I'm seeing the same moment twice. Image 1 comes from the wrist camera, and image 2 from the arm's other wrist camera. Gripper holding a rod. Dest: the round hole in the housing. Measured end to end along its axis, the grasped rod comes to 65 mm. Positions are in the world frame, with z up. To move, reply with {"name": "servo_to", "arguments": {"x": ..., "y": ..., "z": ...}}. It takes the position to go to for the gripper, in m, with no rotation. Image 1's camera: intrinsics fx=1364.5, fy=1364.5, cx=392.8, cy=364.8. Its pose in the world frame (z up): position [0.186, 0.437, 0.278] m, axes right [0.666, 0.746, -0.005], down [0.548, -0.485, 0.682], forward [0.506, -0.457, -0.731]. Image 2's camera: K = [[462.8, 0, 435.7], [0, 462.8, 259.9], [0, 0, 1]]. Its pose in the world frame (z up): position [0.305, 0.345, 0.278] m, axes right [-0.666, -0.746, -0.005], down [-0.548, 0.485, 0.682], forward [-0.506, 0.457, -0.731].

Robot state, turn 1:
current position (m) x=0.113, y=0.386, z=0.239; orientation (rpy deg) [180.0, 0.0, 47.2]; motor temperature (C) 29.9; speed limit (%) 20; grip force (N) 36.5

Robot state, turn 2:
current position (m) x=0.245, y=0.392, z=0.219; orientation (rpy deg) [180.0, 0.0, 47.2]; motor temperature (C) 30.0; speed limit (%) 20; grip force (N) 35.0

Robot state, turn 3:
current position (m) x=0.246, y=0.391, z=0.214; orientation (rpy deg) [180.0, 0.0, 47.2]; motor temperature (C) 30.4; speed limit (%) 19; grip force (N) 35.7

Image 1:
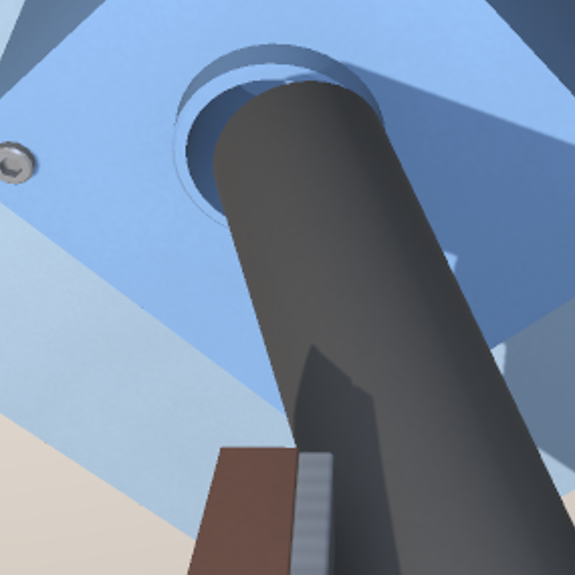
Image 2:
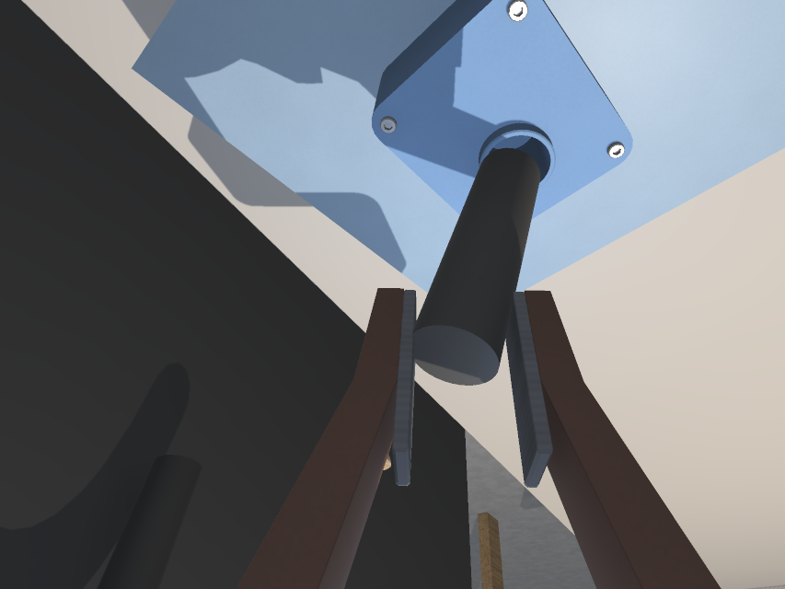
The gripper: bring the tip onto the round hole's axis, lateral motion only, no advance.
{"name": "servo_to", "arguments": {"x": 0.246, "y": 0.388, "z": 0.214}}
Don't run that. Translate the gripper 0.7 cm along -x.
{"name": "servo_to", "arguments": {"x": 0.239, "y": 0.391, "z": 0.214}}
